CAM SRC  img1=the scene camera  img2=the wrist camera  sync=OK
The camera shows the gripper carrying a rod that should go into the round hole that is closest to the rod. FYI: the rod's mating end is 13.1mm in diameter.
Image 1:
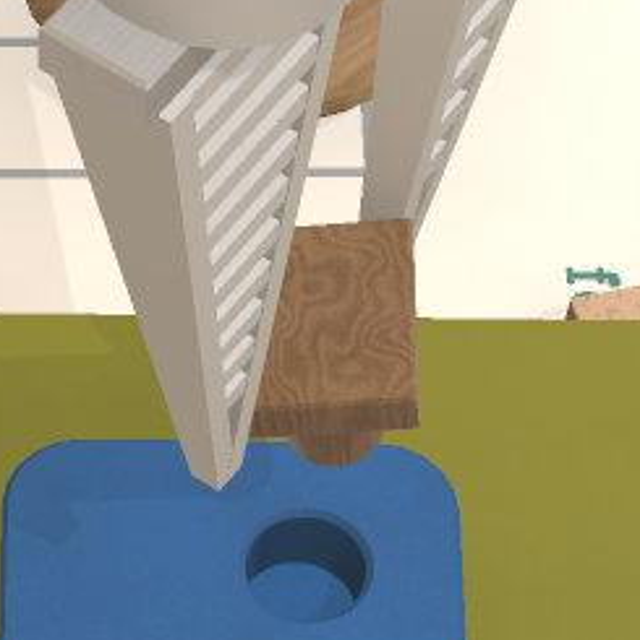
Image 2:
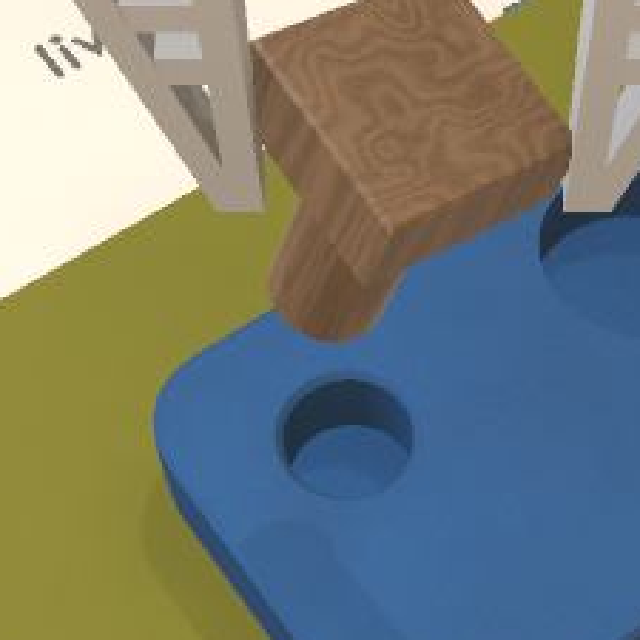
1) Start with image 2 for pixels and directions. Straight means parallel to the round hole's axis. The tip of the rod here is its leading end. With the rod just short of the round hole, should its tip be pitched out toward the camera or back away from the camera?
Out toward the camera

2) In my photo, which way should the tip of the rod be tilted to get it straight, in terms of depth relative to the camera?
Toward the camera

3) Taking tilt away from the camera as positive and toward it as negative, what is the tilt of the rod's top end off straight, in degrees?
-2°

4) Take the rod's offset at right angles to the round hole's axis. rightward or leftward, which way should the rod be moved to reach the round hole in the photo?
rightward

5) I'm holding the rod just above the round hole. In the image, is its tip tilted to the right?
No
